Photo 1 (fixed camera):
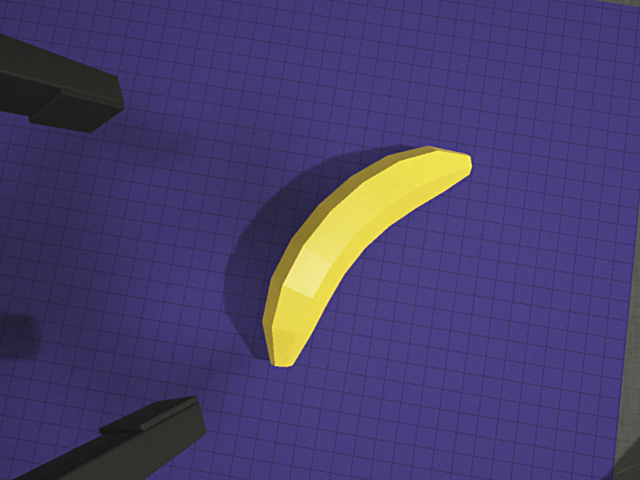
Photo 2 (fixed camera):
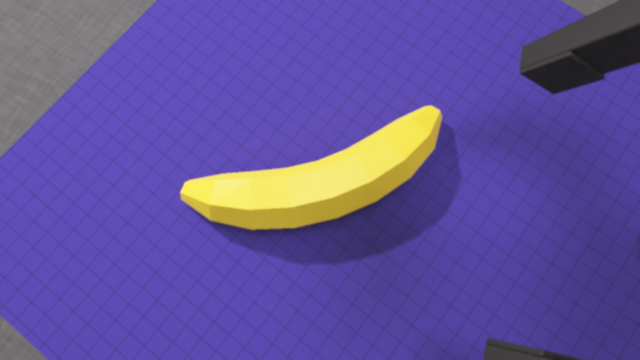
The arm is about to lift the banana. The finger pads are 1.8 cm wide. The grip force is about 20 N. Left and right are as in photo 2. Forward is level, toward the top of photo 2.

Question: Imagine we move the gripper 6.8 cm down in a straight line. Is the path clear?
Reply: No.
